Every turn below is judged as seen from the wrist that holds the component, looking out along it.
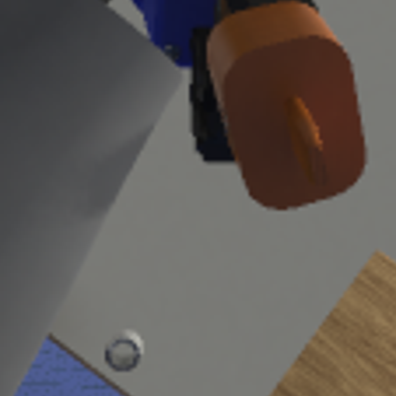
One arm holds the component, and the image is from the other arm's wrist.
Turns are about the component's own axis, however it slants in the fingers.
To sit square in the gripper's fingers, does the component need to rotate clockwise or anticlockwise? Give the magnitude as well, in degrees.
anticlockwise, 18°
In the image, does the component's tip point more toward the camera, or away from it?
toward
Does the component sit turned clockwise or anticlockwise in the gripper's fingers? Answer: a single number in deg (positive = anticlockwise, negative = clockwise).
-18
